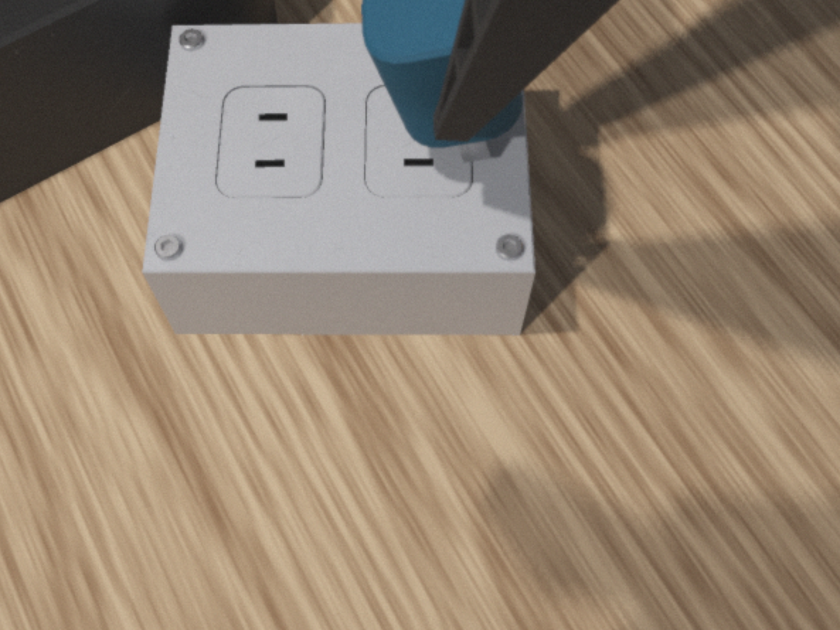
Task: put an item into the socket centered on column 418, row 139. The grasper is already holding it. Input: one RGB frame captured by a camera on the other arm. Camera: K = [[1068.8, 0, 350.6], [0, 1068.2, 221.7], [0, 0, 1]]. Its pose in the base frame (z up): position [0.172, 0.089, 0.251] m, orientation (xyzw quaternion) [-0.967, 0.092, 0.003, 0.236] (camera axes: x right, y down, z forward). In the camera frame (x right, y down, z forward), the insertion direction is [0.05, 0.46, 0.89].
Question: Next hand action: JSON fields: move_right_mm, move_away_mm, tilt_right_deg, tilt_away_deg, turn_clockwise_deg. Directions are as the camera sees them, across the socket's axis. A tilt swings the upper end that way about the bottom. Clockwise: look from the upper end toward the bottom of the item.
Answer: {"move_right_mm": -13.1, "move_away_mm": -0.3, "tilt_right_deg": 13, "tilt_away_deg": 3, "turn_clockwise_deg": 3}

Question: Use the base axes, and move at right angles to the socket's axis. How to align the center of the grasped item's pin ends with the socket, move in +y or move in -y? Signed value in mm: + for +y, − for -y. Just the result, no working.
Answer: 3.1

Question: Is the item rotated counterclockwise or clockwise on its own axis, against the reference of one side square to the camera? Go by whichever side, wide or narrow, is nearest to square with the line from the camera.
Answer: Clockwise

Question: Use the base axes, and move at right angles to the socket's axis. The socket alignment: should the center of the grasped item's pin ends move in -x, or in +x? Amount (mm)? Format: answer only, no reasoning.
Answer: 12.7 mm -x

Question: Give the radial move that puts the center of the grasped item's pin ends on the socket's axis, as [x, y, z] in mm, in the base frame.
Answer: [-12.7, 3.1, 0.0]

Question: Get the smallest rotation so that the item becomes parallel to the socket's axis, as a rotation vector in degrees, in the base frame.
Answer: [1, 14, 0]
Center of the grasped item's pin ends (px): (475, 134)
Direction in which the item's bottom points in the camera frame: [0.28, 0.42, 0.86]
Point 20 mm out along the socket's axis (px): (418, 90)
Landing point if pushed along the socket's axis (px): (474, 140)
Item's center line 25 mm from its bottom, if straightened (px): (481, 71)
